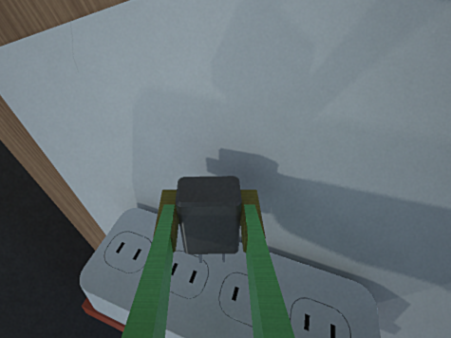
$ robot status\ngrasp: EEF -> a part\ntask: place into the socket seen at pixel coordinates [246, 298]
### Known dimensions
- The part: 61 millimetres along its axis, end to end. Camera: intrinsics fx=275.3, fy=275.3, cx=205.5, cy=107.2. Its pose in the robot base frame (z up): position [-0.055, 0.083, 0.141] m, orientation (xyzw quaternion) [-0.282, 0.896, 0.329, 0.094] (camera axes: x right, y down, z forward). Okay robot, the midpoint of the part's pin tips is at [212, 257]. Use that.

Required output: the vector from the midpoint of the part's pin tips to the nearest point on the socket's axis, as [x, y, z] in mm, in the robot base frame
[-19.2, -10.9, 5.8]
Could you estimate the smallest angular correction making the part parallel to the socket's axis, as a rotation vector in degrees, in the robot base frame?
[2, 1, 0]
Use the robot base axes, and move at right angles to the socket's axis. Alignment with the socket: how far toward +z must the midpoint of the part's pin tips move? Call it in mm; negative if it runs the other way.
5.8
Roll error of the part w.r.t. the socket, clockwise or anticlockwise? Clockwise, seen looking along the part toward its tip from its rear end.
anticlockwise
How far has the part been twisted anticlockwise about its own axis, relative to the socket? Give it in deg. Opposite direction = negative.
20
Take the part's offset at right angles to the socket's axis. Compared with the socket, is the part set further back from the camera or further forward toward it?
Further back
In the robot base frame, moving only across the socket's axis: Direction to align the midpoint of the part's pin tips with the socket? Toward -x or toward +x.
-x
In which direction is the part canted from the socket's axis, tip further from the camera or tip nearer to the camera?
further
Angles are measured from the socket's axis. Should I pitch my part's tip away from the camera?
No.
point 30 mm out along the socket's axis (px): [250, 271]
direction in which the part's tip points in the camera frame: [0.04, 0.81, 0.59]
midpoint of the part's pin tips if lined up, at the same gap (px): [248, 282]
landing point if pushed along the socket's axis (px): [212, 273]
